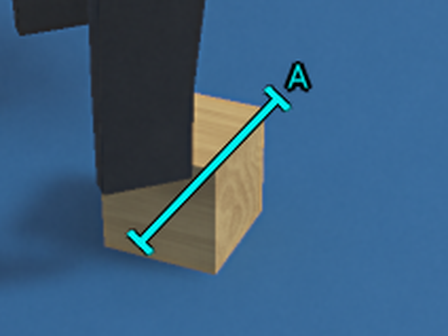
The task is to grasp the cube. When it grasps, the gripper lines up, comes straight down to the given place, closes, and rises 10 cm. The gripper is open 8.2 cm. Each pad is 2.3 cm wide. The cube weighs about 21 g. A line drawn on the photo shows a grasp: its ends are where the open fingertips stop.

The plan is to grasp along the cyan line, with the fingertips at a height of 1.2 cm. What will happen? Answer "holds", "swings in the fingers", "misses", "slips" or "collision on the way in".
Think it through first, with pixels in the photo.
Open fingertips: (140, 242) and (277, 98)
Way in: clear.
The fingers overlap it by 2.1 cm from their tips.
Width at the pads: 3.2 cm
Once gripped, the pads press on it head-on.
Weight: about 21 g
Center of mass: (183, 178), 0.1 cm horizontally from the middle of where it's gripped
The pads can hold that.
Answer: holds
